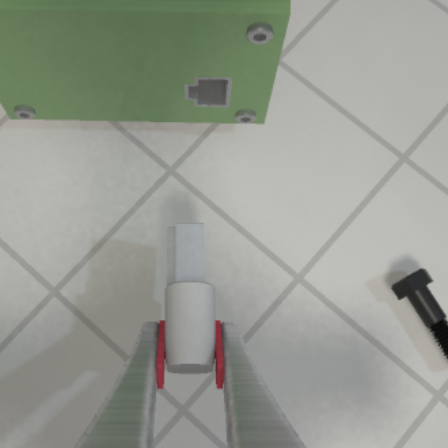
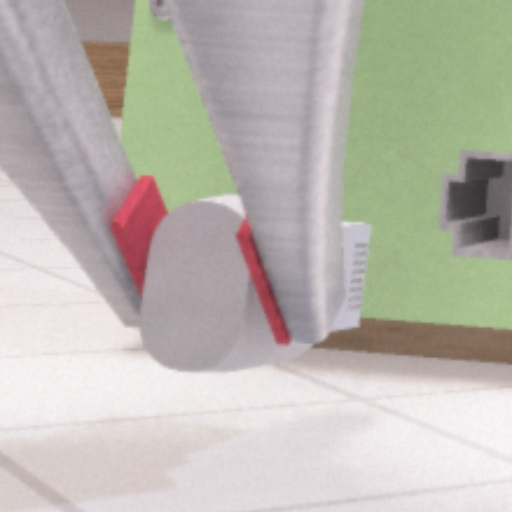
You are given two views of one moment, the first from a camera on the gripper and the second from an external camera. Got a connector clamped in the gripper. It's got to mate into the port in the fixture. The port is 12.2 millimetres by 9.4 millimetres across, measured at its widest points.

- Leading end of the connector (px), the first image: (190, 231)
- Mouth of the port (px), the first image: (212, 92)
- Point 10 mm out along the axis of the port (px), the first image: (211, 129)
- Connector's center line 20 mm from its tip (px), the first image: (190, 310)
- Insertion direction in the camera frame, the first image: [0.03, -0.97, 0.23]
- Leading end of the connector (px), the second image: (338, 273)
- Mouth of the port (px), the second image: (487, 204)
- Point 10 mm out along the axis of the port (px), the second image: (459, 209)
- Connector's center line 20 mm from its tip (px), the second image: (260, 280)
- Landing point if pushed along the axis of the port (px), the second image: (451, 246)
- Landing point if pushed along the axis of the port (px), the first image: (193, 104)
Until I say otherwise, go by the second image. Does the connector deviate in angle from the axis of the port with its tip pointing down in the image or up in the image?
Down
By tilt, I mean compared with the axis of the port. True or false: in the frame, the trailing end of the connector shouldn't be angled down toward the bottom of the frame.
False
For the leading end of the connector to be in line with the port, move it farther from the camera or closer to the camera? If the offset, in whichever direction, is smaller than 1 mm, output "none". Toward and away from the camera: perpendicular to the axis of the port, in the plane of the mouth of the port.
Closer
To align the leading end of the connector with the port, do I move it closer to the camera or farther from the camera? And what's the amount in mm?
6.1 mm closer
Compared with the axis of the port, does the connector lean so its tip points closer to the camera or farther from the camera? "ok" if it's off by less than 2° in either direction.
Farther
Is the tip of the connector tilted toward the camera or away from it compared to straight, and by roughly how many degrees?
Away from the camera, 2.4°
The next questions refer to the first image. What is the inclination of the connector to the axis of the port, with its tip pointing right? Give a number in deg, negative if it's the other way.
-1.5
